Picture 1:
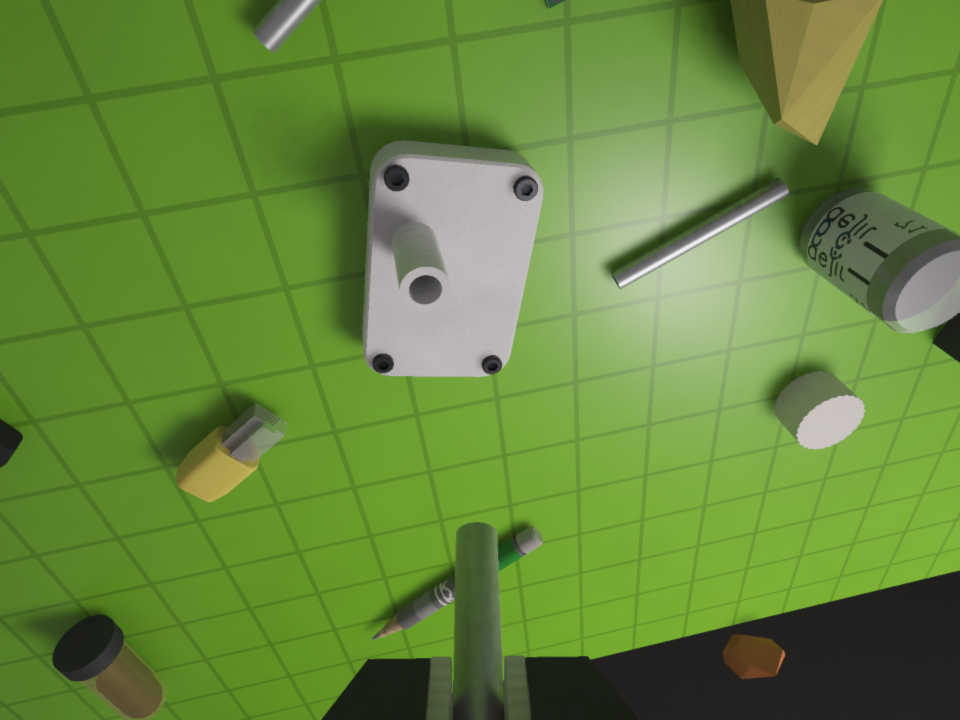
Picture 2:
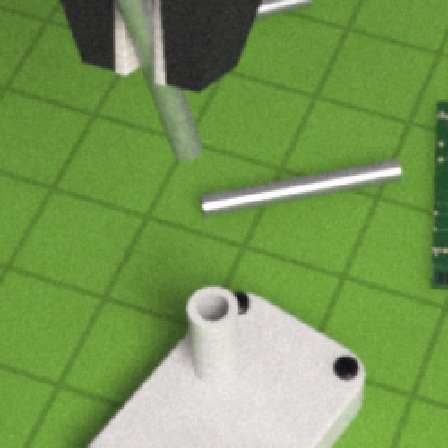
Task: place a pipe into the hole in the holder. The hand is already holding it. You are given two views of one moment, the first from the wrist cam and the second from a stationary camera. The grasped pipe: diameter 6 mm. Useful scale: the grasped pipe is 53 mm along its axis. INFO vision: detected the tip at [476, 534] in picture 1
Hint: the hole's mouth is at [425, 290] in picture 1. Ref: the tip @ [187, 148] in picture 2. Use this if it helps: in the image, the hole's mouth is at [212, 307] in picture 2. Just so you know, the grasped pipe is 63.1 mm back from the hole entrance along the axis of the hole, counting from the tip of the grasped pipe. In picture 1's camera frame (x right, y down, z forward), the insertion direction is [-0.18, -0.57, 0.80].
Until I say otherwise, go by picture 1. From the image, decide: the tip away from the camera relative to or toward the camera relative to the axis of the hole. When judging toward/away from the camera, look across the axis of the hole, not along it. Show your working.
Picture 1: tip at [476, 534], hole at [425, 290]
Picture 2: tip at [187, 148], hole at [212, 307]
Let g be the gap along the axis, d the offset away from picture 1's camera, and s the offset to the right in picture 1
s ≈ -0.8 mm
In picture 1 it looks 36.0 mm out along the axis: 0.49 g + 0.87 d = 36.0
In picture 2 it looks 31.0 mm out along the axis: 0.55 g - 0.77 d - 0.33 s = 31.0
Solving: g = 63.6 mm, d = 5.5 mm
Answer: away

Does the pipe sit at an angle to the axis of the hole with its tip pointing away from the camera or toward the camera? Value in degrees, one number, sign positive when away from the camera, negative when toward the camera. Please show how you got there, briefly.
If it were straight, the pipe would be seen about 52° from end-on
It's seen about 56° from end-on
Its back end leans 56 - 52 = 4° away from the camera, so its tip points toward the camera
Answer: -4

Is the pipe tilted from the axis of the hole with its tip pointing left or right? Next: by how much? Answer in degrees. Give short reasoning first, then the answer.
Tip at [476, 534]
20 mm back along its center line: [478, 676]
If it were straight, that would be at [506, 668]
The difference has a component of 29.6 px left
At about 8.36 px/mm, that's 29.6 / 8.36 = 3.5 mm
Its back end leans asin(3.5 / 20) = 10° that way, so its tip points right
Answer: right, 10 degrees

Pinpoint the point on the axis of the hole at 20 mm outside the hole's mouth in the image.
[437, 339]

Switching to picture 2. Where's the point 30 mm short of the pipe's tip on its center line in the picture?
[149, 44]

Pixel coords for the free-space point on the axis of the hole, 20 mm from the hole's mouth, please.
[209, 256]

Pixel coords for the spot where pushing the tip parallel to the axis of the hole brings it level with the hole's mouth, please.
[200, 326]

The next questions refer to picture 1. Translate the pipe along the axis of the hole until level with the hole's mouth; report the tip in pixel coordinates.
[426, 311]

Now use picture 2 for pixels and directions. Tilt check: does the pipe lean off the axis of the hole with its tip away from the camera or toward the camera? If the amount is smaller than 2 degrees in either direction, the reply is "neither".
neither
